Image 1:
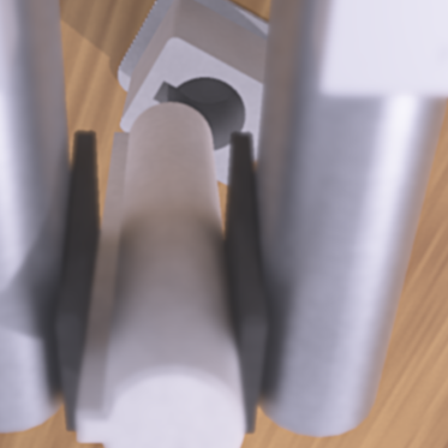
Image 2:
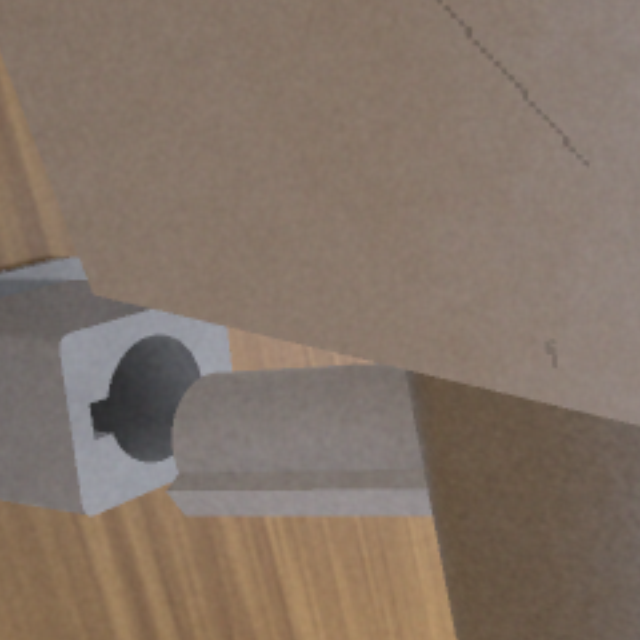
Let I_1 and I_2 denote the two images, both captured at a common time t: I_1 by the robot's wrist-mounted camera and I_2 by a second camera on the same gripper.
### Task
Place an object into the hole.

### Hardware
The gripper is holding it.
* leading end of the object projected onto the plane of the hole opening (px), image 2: [124, 426]
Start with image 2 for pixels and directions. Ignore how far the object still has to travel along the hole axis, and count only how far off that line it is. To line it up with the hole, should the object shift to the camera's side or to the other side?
the other side
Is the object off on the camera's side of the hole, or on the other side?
the camera's side
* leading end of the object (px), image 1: [170, 141]
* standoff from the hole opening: 9.8 mm
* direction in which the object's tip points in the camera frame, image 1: [0.02, -0.43, 0.90]
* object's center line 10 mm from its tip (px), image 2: [316, 435]
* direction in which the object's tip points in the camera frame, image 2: [-0.89, 0.04, 0.46]
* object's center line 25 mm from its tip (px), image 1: [170, 221]
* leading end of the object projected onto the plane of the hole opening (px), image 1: [174, 109]
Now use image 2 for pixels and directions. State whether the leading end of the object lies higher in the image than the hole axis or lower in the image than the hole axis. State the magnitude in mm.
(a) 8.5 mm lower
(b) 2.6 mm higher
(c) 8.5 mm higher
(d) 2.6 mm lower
d
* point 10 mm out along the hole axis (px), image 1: [202, 148]
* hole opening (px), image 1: [204, 114]
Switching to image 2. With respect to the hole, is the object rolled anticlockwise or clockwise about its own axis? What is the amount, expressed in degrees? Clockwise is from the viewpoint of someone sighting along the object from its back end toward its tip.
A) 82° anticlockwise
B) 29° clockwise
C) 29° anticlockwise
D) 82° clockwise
C
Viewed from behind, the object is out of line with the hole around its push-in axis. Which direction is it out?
Counterclockwise
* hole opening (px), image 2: [156, 398]
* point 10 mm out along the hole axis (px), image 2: [250, 410]
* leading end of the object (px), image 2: [217, 438]
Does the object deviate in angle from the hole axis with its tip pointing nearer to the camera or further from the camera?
further
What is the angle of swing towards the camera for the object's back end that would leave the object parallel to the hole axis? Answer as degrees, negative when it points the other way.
-3
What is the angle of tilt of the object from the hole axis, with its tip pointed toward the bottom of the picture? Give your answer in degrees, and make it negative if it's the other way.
7
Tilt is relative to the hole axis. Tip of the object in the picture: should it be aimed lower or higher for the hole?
higher
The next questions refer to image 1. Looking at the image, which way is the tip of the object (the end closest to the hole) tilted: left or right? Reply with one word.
left
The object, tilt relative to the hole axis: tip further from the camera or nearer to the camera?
further
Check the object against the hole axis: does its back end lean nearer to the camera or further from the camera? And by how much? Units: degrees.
7° nearer
